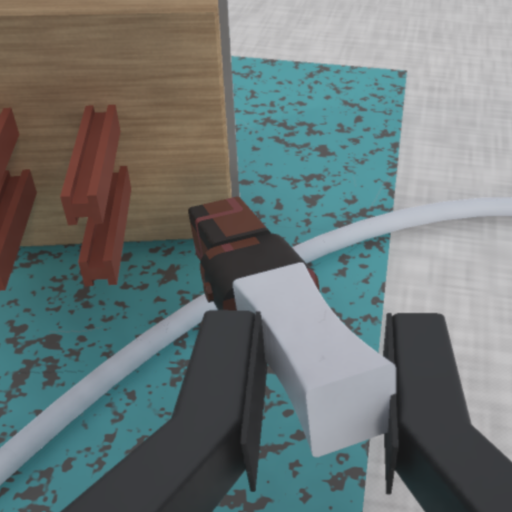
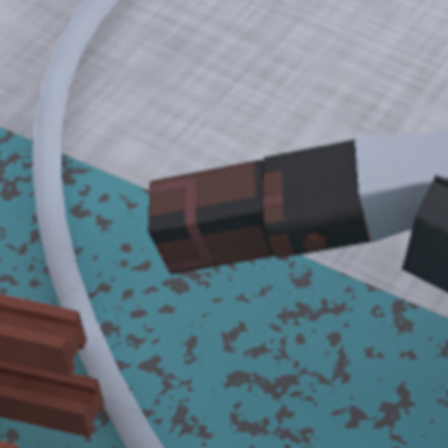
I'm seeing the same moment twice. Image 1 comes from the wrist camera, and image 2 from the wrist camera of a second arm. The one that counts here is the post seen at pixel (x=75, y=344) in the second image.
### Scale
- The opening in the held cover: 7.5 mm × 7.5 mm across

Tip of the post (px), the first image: (81, 210)
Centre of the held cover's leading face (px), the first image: (218, 226)
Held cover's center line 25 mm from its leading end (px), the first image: (256, 278)
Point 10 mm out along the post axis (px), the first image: (74, 240)
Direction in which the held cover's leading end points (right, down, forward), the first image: [-0.38, -0.47, 0.80]
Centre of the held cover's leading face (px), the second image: (159, 228)
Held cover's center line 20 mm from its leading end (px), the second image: (279, 206)
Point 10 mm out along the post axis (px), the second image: (138, 358)
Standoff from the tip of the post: 3.7 mm
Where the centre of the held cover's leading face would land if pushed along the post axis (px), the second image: (137, 224)
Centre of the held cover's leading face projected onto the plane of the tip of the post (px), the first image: (218, 215)
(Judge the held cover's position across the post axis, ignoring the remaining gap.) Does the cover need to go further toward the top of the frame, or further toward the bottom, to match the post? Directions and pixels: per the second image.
Further toward the bottom
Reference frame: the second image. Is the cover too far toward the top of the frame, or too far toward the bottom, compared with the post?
Too far toward the top
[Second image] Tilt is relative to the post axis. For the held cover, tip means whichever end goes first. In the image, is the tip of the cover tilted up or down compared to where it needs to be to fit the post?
down
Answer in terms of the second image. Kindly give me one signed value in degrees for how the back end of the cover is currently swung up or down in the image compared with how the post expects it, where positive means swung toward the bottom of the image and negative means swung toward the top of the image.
-21.0°
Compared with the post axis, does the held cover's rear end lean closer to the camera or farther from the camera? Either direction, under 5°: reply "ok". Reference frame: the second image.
ok
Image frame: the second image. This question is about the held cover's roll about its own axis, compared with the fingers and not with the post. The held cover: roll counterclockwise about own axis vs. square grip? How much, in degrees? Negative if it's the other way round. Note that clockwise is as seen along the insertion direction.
4.3
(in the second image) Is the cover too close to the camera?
No.
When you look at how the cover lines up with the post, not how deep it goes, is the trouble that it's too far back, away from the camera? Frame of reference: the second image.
Yes
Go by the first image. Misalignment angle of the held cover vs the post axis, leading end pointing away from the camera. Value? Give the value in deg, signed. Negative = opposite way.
16.7
